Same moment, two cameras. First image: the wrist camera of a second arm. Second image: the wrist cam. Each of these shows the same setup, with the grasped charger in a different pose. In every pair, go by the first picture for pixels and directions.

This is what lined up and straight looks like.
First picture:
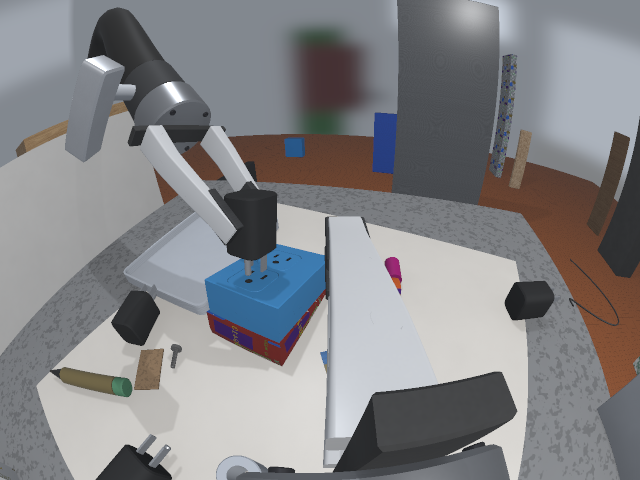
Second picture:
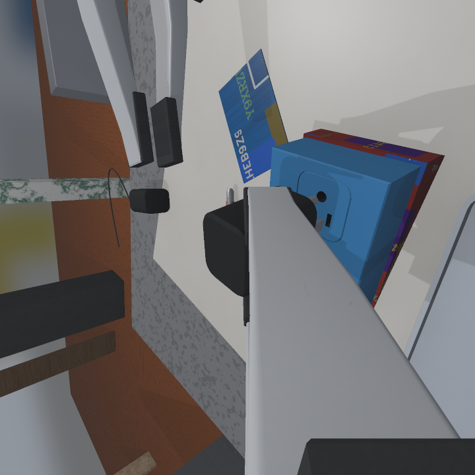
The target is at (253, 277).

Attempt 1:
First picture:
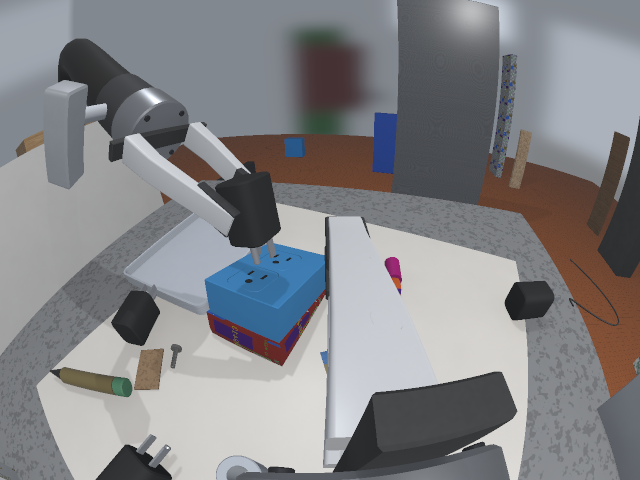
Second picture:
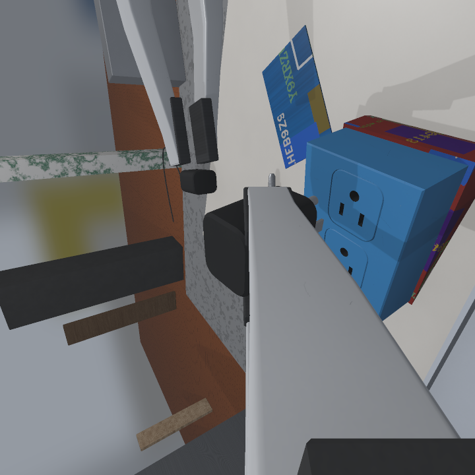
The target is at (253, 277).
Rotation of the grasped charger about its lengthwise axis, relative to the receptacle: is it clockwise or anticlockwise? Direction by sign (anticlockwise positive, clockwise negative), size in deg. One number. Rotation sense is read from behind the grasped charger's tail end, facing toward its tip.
2

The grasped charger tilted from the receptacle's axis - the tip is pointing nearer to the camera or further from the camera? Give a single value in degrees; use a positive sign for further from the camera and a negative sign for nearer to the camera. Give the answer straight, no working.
1

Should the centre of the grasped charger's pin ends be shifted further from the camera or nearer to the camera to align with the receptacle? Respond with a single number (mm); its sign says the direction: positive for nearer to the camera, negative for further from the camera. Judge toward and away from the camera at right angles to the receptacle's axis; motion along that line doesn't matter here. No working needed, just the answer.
-5.9
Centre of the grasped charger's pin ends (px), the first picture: (262, 259)
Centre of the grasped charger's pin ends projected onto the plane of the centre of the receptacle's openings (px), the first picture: (262, 281)

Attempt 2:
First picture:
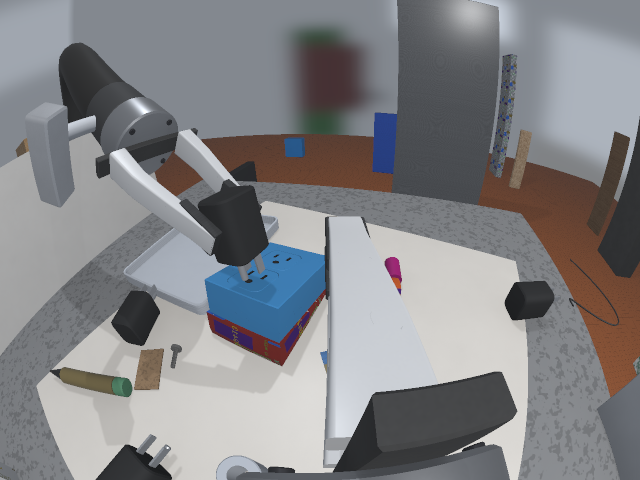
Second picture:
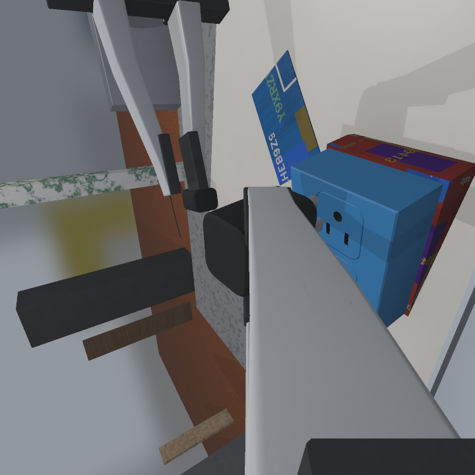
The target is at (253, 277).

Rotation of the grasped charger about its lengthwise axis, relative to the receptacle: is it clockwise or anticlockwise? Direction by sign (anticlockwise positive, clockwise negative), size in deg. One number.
-2

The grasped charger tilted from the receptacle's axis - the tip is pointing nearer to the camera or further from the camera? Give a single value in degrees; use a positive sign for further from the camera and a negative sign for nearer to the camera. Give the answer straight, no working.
2

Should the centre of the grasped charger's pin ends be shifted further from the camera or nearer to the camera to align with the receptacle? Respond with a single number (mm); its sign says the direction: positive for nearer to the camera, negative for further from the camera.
-13.2
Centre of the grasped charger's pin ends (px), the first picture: (250, 274)
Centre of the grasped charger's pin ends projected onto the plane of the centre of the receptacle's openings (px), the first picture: (251, 287)
